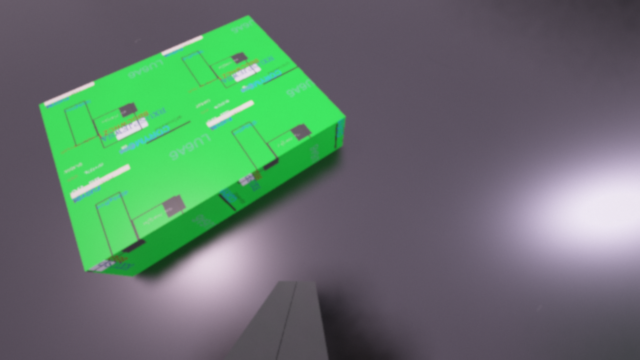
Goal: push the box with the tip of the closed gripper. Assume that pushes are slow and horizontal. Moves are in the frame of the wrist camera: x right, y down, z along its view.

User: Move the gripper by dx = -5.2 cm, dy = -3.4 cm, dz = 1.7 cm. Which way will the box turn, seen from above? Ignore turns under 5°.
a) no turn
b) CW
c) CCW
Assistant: b

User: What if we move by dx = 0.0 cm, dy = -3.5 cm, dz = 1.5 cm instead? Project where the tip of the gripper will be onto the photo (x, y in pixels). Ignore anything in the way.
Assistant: (300, 185)

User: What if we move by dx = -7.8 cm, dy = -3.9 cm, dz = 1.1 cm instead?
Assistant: (101, 176)

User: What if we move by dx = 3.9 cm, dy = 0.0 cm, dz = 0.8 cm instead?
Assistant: (401, 278)

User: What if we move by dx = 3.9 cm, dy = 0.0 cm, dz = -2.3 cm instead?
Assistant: (442, 325)
